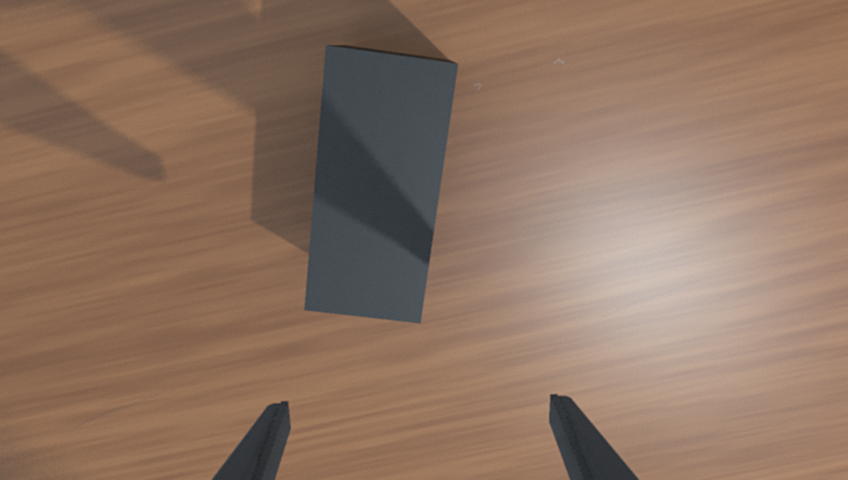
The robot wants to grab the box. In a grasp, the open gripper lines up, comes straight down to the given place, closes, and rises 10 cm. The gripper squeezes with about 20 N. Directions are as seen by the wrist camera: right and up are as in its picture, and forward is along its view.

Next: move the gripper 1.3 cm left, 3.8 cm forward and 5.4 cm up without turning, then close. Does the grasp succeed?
Yes
